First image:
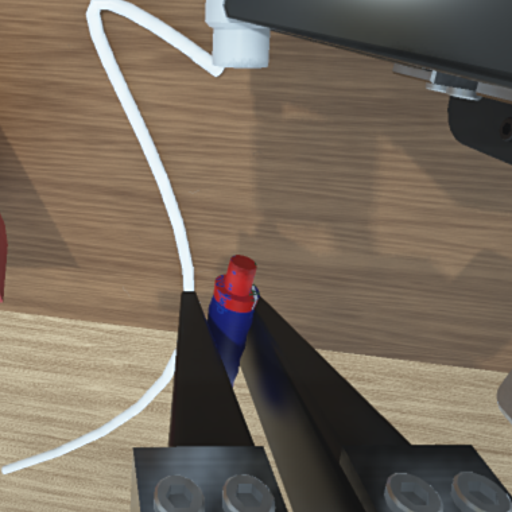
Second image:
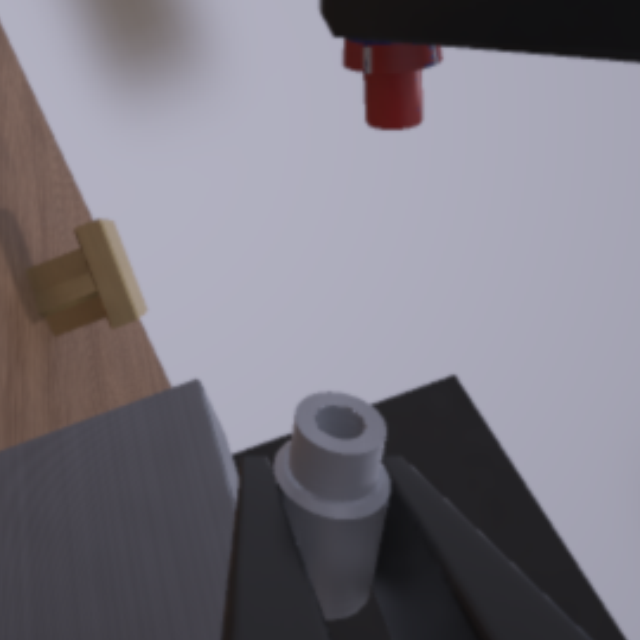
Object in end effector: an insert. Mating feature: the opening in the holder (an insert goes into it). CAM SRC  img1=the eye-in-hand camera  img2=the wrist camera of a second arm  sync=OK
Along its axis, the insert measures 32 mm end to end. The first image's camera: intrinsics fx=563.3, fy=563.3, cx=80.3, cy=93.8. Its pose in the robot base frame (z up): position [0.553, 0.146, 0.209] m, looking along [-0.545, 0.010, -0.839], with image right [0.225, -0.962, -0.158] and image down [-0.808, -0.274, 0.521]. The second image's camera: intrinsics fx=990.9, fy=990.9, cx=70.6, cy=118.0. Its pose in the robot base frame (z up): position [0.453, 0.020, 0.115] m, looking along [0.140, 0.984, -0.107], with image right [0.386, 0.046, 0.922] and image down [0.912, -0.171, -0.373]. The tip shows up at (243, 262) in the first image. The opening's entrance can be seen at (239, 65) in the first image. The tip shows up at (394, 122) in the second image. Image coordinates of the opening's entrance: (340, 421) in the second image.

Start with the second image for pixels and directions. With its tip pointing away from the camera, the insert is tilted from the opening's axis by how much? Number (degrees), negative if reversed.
-5
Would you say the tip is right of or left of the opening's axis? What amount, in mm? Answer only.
right, 0.5 mm
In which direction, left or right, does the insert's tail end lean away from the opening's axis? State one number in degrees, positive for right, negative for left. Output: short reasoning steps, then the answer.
Tip at (394, 122)
10 mm back along its center line: (389, 13)
If it were straight, that would be at (411, 16)
The difference has a component of 22.1 px left
At about 12.11 px/mm, that's 22.1 / 12.11 = 1.8 mm
Its tail end leans asin(1.8 / 10) = 10° that way, so its tip points right
Final answer: -10
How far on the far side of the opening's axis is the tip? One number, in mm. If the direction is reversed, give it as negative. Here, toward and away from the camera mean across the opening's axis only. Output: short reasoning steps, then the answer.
The second image: tip at (394, 122), opening at (340, 421)
The first image: tip at (243, 262), opening at (239, 65)
Let g be the gap along the axis, d the offset away from the second image's camera, and s the offset to the right in the second image
s ≈ 0.5 mm
In the second image it looks 26.7 mm out along the axis: 0.76 g + 0.65 d = 26.7
In the first image it looks 2.4 mm across the axis (right is positive): -0.87 d + 0.5 s = 2.4
Solving: g = 37.2 mm, d = -2.5 mm
Final answer: -2.5
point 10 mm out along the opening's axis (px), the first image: (237, 120)
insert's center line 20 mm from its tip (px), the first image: (221, 348)
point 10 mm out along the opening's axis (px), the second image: (351, 347)
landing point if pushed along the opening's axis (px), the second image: (342, 438)
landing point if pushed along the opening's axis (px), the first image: (253, 65)
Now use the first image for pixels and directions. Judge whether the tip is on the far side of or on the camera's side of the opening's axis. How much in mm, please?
far side, 0.8 mm
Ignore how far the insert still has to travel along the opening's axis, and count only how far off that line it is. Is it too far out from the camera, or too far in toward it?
Too far out from the camera, 0.8 mm.
